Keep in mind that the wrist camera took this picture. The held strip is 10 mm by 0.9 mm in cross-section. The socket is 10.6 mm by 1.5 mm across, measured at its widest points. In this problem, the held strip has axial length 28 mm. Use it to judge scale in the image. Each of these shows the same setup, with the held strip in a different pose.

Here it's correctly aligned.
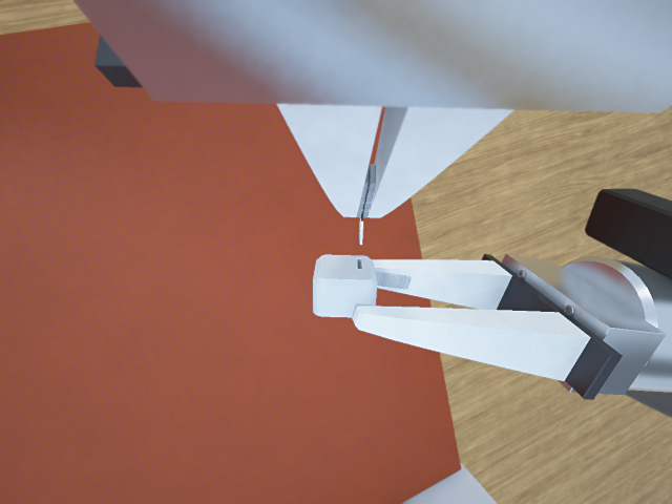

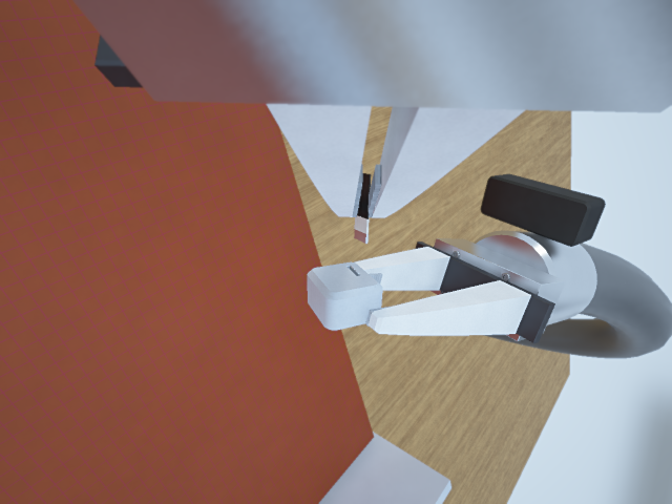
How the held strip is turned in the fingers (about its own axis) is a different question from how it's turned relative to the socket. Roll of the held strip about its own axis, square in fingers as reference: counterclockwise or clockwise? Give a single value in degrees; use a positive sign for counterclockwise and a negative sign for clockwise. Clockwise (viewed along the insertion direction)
27
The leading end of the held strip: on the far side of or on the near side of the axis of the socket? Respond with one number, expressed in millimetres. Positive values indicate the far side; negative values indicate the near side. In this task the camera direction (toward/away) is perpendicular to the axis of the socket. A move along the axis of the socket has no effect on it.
-3.1
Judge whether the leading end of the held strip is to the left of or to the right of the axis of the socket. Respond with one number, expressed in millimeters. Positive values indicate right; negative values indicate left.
2.4
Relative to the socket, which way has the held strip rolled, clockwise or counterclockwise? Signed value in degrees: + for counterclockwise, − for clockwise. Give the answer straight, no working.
2

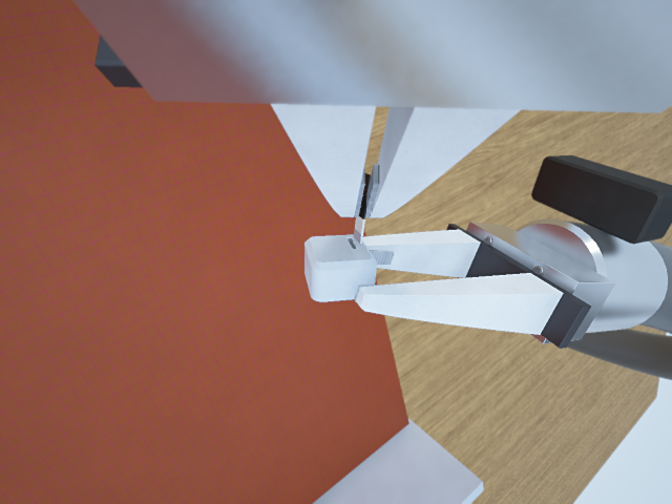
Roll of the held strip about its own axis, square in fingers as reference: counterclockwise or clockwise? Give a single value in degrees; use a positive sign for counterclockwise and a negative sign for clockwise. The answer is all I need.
14
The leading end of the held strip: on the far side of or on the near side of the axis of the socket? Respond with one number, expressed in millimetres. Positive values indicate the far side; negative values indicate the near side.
0.9
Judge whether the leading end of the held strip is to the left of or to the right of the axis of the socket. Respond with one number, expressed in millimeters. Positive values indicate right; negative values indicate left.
2.3
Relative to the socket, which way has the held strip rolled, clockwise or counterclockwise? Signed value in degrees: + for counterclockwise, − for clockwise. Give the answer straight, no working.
1
